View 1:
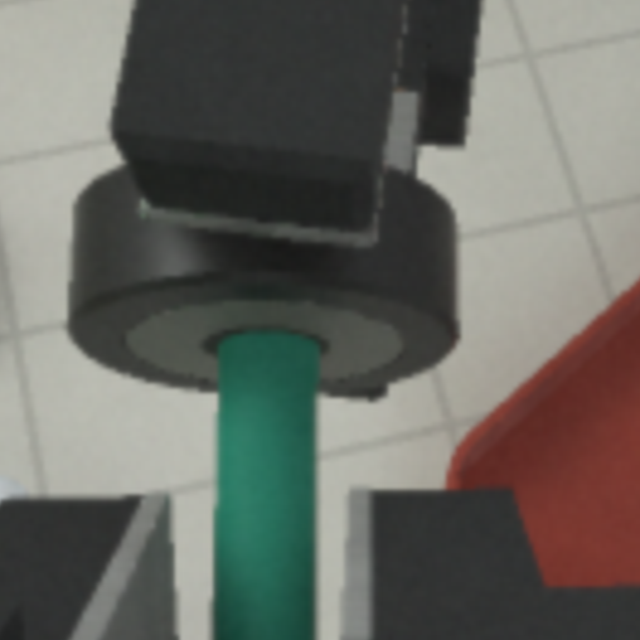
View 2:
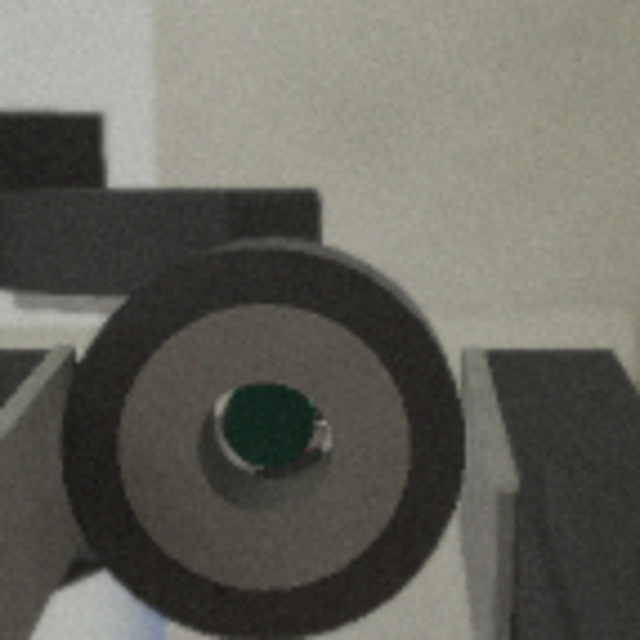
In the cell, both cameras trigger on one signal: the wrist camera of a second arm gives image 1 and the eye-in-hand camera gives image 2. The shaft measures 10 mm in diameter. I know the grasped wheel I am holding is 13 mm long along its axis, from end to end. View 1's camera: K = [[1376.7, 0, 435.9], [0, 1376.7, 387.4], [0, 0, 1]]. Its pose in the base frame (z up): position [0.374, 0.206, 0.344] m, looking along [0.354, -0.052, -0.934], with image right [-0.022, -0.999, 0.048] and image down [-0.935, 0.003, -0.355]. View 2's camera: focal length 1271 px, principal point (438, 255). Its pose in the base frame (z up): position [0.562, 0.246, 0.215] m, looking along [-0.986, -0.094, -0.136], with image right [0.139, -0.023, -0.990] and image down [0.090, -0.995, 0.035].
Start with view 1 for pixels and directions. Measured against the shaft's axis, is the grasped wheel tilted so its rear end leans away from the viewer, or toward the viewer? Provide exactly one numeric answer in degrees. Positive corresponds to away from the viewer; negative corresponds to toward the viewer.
0
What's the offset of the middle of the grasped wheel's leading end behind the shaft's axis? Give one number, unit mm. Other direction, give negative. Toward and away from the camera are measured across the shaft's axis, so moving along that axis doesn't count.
1
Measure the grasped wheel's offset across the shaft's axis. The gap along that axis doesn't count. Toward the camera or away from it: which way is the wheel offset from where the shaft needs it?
Away
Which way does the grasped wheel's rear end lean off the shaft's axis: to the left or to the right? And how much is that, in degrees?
0 degrees
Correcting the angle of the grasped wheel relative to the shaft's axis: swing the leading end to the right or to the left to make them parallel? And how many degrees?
0 degrees
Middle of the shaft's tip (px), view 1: (269, 347)
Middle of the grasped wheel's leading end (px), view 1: (266, 346)
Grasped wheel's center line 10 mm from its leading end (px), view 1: (267, 254)
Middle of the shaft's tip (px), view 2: (268, 422)
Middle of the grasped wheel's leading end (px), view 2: (275, 419)
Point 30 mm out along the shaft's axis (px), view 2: (236, 502)
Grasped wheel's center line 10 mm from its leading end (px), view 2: (267, 441)
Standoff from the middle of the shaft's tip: 0 mm
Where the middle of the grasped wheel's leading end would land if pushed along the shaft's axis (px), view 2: (275, 418)
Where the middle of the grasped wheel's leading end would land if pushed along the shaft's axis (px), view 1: (265, 349)
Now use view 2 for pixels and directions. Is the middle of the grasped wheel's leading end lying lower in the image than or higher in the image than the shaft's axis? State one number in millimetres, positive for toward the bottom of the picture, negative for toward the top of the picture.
0
